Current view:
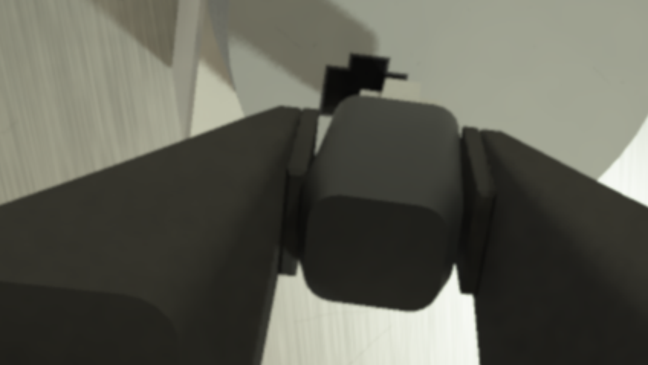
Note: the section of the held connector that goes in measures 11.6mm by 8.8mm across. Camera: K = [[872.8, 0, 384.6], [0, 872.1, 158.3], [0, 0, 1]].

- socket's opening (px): [363, 94]
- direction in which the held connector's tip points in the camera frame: [0.06, -0.33, 0.94]
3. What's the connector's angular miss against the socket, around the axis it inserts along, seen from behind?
4 degrees counterclockwise
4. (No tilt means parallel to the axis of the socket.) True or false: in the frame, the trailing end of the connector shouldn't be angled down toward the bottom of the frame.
False
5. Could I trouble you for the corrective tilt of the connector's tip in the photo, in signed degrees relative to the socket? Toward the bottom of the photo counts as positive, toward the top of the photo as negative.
-2°
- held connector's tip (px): [399, 116]
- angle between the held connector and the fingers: 5°
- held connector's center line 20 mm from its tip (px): [391, 162]
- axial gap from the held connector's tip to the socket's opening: 7.8 mm
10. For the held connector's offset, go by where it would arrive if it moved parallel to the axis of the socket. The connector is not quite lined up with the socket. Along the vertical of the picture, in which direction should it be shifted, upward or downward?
Upward
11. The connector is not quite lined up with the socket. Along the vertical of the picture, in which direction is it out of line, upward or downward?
Downward
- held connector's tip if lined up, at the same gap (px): [376, 110]
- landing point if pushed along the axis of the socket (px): [385, 101]
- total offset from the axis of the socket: 3.6 mm
